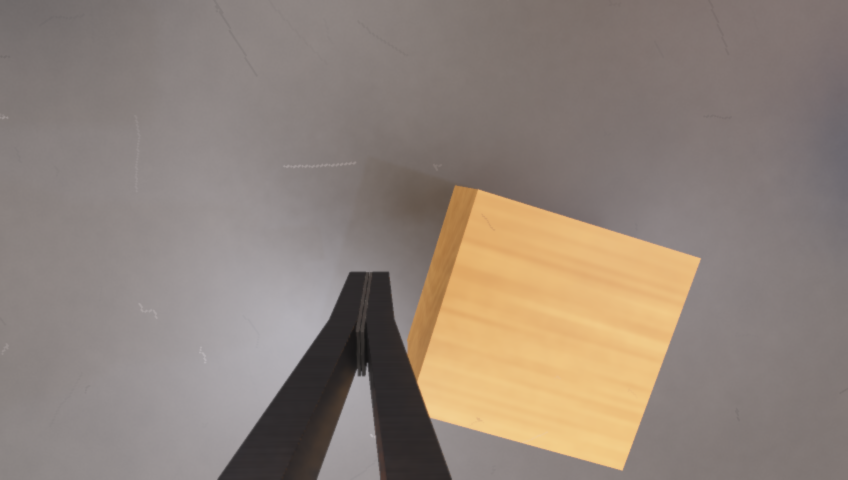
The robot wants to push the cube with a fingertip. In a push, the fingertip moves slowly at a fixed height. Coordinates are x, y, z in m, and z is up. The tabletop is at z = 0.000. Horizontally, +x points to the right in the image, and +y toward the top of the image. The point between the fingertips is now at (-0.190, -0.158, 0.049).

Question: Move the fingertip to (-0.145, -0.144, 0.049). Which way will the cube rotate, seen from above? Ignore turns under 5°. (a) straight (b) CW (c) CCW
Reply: b

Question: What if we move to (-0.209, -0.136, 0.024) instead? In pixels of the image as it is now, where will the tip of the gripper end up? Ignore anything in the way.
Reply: (313, 205)

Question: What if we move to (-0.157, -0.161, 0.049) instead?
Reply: (486, 298)

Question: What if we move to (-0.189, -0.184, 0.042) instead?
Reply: (373, 372)

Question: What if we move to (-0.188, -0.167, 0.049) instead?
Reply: (375, 320)

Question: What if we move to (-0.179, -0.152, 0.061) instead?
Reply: (409, 279)
